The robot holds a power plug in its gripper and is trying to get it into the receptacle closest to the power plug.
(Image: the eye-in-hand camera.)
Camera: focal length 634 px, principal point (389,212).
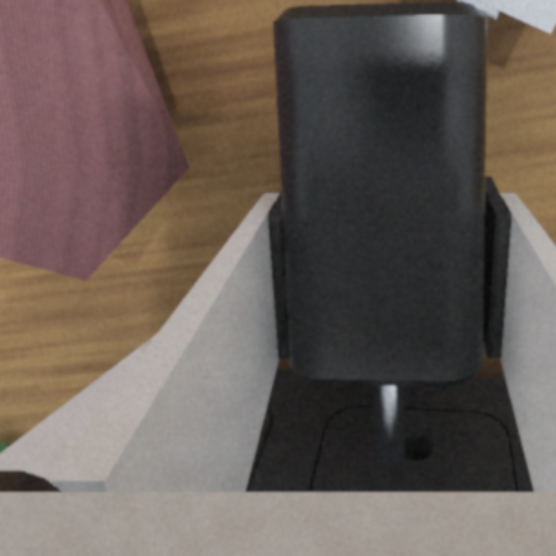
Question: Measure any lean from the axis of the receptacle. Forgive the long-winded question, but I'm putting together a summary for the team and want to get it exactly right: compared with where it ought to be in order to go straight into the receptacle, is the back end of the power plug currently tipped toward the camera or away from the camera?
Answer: Away

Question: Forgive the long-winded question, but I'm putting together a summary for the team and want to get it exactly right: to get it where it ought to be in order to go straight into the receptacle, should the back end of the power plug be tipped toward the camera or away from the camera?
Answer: Toward

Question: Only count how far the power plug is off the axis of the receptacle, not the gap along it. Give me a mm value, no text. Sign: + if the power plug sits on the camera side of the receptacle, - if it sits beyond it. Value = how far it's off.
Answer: -11.8

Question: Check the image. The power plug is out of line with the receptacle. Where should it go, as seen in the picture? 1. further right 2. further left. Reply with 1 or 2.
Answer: 1

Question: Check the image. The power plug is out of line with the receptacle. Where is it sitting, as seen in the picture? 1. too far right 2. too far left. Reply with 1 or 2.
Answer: 2

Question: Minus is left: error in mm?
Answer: -2.9 mm

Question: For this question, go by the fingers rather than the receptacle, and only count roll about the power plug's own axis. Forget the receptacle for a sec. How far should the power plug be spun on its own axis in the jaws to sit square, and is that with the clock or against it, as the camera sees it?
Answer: 4 degrees against the clock

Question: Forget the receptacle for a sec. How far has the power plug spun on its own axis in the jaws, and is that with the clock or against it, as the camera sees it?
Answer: 4 degrees with the clock

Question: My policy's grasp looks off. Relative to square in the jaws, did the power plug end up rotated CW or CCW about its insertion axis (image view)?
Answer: CW
